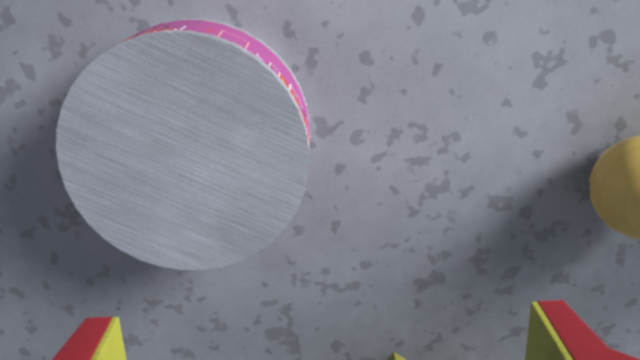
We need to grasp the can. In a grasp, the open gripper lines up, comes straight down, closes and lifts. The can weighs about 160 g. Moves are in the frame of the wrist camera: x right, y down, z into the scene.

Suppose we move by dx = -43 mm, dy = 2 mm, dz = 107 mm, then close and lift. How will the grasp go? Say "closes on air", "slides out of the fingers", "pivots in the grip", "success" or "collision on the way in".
closes on air
